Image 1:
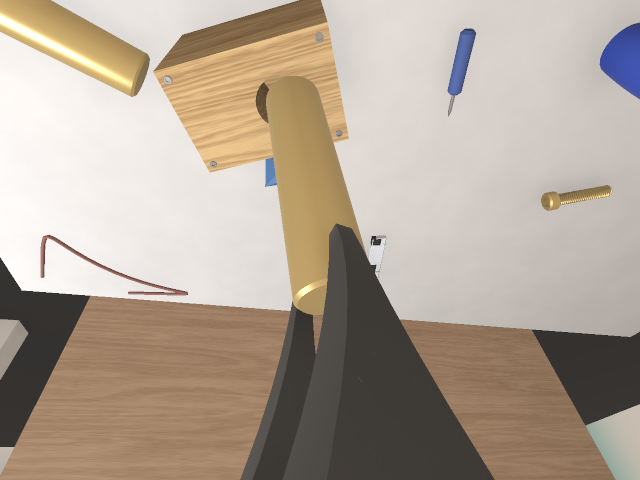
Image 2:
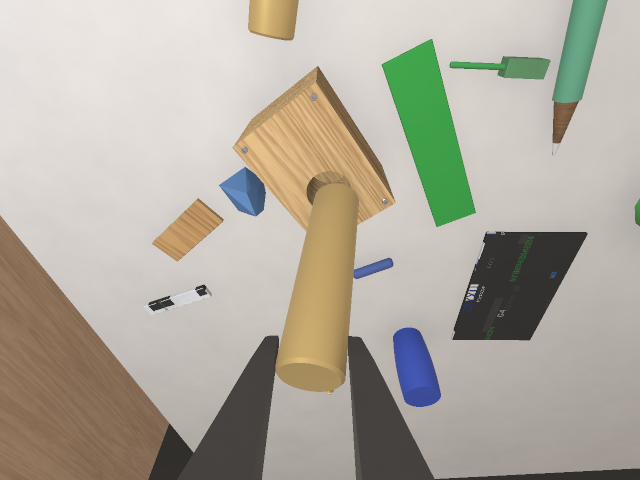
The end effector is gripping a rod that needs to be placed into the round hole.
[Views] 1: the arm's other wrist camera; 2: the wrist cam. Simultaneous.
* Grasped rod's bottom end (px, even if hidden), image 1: (292, 100)
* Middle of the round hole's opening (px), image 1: (282, 103)
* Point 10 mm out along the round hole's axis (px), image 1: (282, 111)
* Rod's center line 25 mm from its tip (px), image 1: (298, 128)
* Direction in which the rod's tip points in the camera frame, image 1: [-0.17, -0.82, 0.55]
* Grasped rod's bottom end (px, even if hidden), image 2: (336, 200)
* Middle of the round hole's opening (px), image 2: (329, 192)
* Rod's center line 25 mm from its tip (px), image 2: (332, 225)
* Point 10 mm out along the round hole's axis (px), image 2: (329, 199)
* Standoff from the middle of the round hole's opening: 3.9 mm
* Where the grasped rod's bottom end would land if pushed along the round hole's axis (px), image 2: (336, 198)
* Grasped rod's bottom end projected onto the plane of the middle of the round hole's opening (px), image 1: (292, 97)
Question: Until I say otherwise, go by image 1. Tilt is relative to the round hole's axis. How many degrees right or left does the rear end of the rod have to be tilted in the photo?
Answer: 7° left.
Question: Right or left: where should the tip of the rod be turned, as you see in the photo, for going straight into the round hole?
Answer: right
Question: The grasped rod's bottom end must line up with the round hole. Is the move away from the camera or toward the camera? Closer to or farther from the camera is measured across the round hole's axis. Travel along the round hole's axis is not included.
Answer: Away
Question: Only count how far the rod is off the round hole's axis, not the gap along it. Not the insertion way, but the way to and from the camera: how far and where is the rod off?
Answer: 3.6 mm too close to the camera
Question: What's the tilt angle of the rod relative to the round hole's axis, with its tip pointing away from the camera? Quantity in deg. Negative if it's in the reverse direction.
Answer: -10
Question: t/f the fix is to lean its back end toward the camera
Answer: true
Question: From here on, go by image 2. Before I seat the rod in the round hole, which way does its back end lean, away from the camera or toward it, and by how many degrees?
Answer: Away from the camera, by 9 degrees.
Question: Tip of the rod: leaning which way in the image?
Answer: Right
